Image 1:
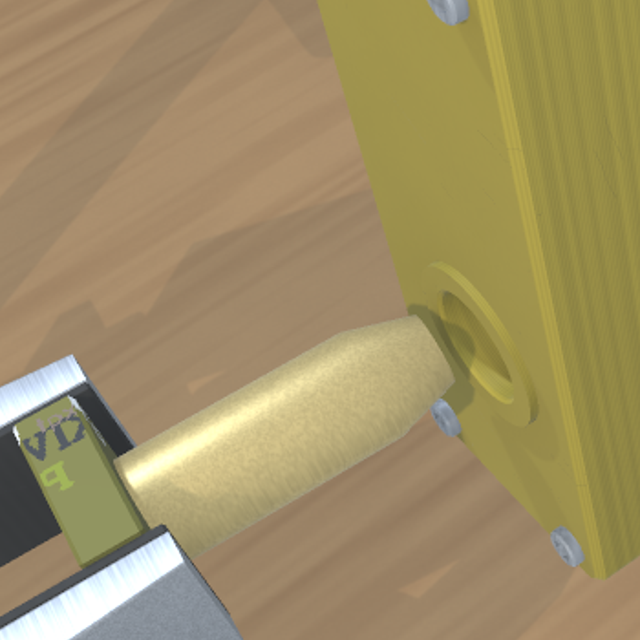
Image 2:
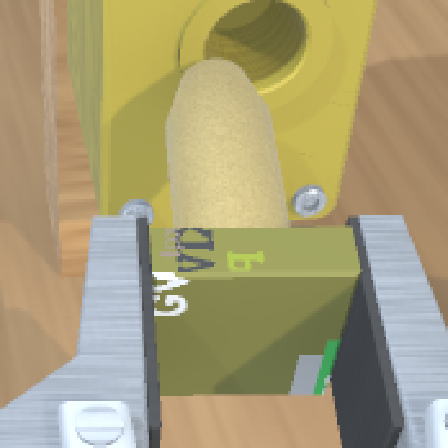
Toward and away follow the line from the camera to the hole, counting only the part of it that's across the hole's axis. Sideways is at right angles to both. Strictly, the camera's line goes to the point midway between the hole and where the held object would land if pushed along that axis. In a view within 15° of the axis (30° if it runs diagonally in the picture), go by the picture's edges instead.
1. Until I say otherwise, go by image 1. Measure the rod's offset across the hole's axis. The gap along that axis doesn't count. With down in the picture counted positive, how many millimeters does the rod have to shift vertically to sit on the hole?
2 mm
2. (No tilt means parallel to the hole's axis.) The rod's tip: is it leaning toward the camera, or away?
toward
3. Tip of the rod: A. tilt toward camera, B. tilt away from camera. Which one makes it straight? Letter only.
B
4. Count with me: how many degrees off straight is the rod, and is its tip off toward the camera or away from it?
8 degrees, toward the camera.
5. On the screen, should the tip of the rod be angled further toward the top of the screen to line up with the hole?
Yes
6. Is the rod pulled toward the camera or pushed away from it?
pushed
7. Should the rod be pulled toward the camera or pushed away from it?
pulled
